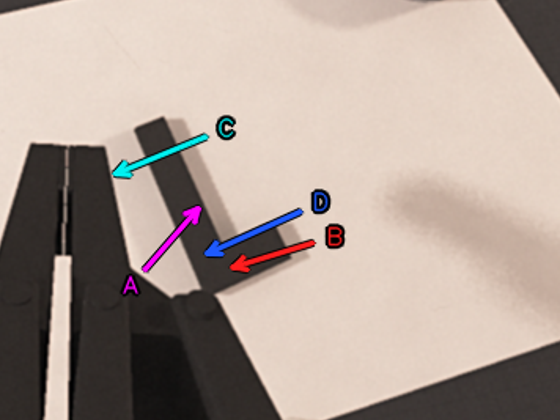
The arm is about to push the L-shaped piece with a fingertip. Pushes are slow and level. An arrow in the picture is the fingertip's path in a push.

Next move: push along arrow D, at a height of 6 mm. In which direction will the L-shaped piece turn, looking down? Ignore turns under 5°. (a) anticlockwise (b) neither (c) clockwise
c
